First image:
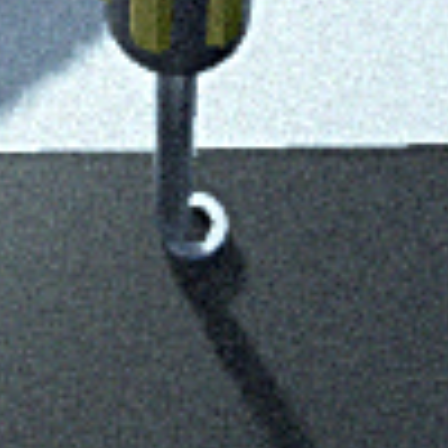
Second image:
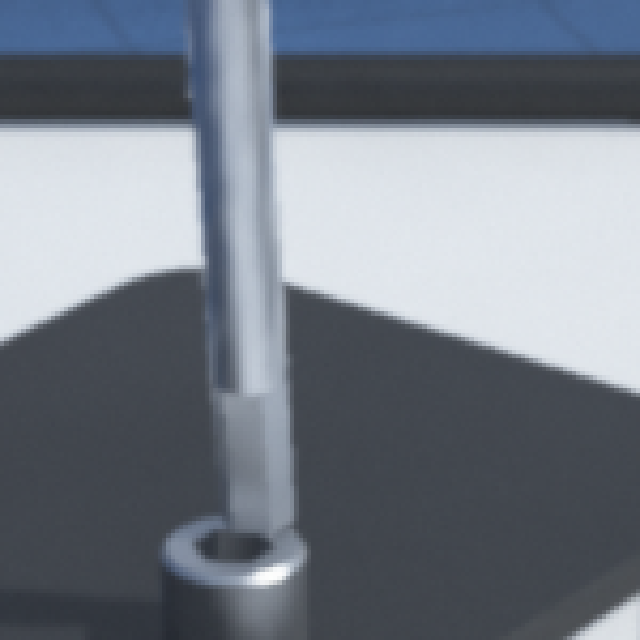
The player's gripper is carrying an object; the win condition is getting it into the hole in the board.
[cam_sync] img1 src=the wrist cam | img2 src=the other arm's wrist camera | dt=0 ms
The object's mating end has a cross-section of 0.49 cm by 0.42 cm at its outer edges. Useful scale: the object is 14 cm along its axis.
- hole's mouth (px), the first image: (194, 223)
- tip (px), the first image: (171, 227)
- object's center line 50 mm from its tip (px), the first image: (176, 79)
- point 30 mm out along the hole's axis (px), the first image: (193, 134)
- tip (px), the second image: (257, 523)
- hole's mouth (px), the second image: (233, 545)
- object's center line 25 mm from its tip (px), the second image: (234, 147)
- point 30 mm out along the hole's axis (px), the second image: (223, 85)
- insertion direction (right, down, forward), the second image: [-0.01, 0.82, 0.58]
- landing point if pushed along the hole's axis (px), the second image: (257, 526)
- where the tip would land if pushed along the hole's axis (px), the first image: (171, 227)
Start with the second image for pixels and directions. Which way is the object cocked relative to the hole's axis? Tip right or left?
right
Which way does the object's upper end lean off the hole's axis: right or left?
left
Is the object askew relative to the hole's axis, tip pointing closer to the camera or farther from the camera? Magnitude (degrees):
0 degrees
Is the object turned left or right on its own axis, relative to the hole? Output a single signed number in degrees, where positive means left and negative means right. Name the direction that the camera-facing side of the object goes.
+1
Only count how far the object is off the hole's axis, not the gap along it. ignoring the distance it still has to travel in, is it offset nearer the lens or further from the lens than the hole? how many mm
further from the lens, 2.7 mm
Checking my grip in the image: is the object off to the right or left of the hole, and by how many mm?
Right, 1.6 mm
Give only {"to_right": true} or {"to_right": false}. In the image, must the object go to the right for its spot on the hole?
{"to_right": false}
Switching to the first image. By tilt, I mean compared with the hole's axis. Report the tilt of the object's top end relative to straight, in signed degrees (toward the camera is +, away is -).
+2°
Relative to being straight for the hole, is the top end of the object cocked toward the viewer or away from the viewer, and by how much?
Toward the viewer, 2°
